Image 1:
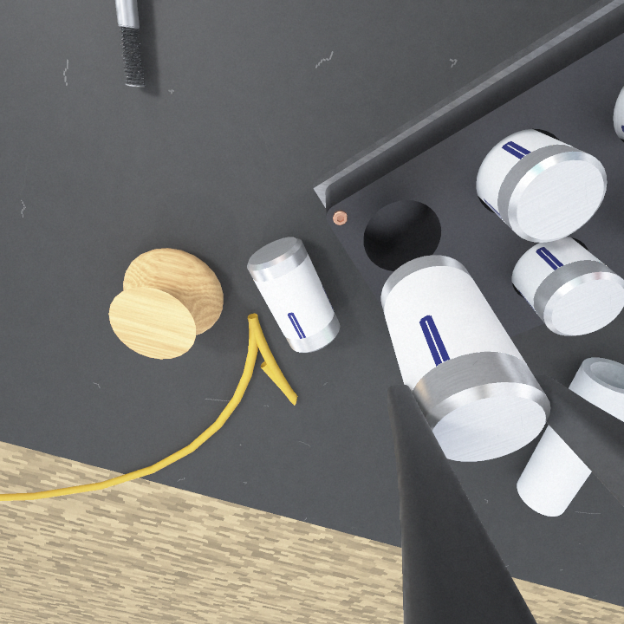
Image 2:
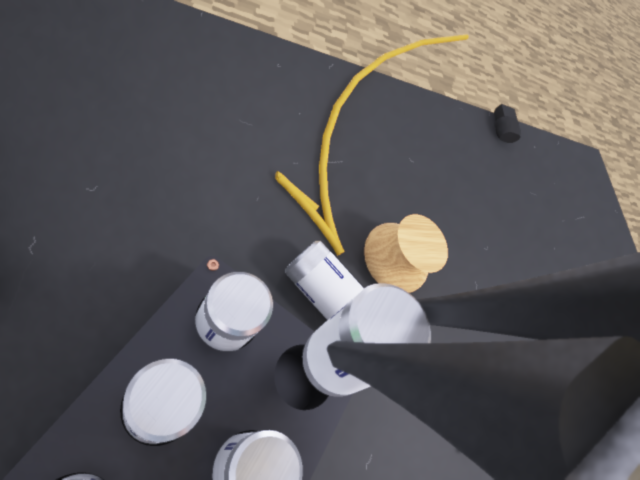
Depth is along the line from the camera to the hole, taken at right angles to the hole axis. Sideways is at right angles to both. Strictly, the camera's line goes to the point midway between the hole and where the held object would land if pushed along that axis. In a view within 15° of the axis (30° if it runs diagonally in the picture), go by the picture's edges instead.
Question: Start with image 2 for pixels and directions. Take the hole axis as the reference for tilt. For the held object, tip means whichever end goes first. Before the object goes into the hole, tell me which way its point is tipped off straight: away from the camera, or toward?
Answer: Away
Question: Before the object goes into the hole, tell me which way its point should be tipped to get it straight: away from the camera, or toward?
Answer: Toward
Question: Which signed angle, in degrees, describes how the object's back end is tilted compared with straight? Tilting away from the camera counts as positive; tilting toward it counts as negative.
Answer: -3°
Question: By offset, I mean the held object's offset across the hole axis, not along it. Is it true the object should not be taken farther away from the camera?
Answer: No
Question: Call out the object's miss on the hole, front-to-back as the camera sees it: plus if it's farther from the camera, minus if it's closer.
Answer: -0.7 mm
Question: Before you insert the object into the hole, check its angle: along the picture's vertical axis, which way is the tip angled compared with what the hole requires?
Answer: Down
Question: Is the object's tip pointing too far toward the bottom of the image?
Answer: Yes
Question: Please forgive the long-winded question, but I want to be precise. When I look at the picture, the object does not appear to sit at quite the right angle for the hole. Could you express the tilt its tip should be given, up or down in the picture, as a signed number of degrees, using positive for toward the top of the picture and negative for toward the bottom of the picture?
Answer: +4°
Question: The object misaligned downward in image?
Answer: No
